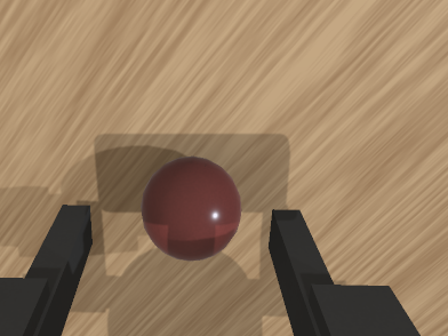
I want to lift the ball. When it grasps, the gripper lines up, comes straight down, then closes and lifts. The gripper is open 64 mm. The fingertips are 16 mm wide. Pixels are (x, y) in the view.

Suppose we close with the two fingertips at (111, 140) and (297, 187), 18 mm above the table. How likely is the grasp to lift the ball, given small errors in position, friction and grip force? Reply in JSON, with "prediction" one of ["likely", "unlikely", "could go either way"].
{"prediction": "could go either way"}
